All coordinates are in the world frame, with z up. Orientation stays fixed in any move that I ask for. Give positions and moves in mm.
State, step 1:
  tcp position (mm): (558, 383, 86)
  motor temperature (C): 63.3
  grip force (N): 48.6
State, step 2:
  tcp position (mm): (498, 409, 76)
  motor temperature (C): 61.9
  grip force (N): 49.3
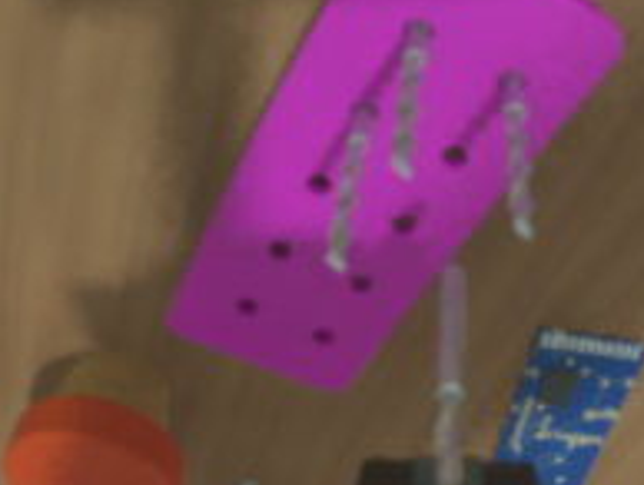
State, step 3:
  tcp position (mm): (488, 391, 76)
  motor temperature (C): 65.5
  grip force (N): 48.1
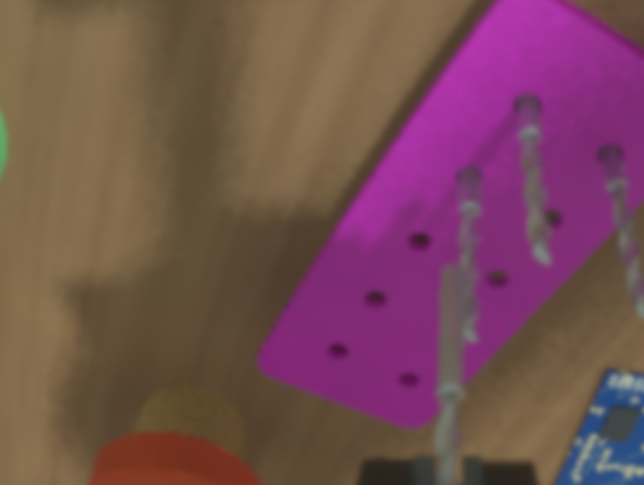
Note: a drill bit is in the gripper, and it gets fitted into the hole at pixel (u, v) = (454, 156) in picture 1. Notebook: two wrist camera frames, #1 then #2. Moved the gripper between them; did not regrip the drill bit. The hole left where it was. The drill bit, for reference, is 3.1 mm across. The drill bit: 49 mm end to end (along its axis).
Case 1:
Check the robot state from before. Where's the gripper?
(488, 391, 76)
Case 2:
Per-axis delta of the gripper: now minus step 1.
(-70, 8, -10)
